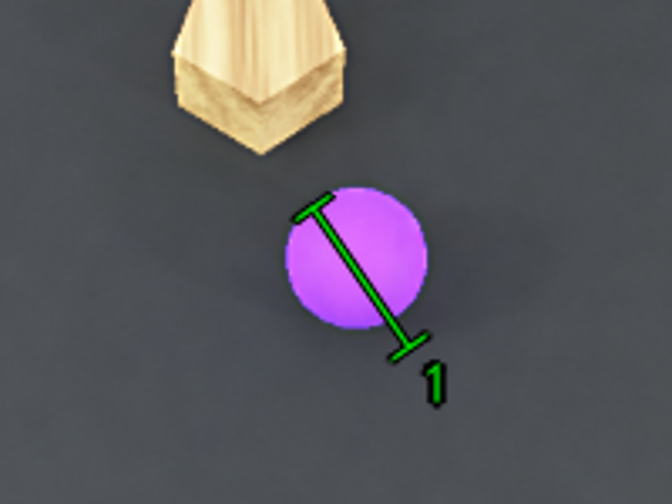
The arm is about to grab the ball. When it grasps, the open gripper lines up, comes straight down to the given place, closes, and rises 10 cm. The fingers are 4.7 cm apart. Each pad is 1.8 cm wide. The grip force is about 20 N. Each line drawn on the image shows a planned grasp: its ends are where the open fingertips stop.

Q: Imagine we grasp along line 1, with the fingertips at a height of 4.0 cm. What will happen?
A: The fingers miss it, and close on air.
